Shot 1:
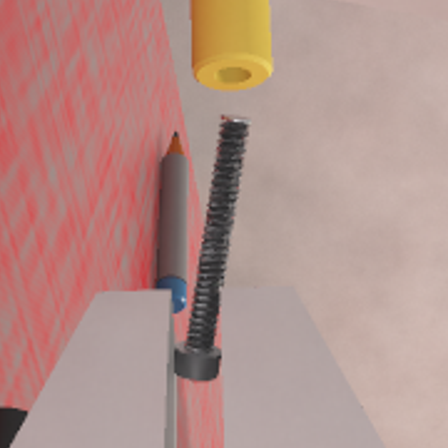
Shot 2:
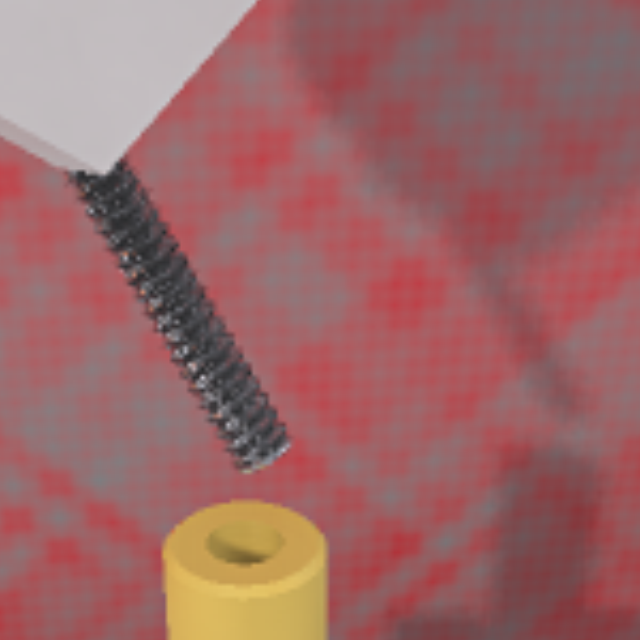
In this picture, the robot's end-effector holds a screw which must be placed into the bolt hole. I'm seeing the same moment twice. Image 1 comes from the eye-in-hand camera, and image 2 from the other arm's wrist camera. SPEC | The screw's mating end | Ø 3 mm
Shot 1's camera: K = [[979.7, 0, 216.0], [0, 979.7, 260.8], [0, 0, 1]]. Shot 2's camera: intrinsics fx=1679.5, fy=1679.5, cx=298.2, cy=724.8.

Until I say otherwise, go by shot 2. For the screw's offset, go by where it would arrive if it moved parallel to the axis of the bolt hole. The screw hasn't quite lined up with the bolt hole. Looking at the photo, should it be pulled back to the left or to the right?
It should be pulled back to the left.

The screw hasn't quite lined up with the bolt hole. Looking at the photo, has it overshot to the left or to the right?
It has overshot to the right.

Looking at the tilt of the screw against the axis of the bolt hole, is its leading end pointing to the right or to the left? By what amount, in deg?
28° right

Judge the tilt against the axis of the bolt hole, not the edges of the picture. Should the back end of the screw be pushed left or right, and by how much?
Right, 28°

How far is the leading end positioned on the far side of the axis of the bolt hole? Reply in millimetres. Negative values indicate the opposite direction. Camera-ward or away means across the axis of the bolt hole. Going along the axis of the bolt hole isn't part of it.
0

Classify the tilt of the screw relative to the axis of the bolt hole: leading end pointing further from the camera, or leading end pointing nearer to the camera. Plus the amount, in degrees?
13° nearer

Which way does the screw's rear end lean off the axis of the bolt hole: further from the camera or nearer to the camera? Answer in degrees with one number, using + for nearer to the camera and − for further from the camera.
-13
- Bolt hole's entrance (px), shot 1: (232, 75)
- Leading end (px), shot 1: (236, 117)
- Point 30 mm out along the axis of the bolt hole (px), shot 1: (244, 391)
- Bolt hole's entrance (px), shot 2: (244, 542)
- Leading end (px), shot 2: (265, 456)
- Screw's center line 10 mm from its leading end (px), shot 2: (148, 256)
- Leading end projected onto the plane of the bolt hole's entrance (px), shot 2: (267, 544)
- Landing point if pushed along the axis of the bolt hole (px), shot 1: (234, 70)
